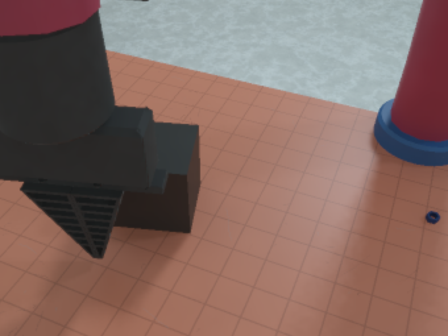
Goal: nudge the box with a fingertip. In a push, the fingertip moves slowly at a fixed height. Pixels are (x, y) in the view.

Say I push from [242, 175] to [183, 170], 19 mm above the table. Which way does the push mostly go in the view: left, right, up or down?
left

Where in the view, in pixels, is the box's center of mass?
[155, 176]

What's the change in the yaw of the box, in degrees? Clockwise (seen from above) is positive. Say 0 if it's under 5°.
-25
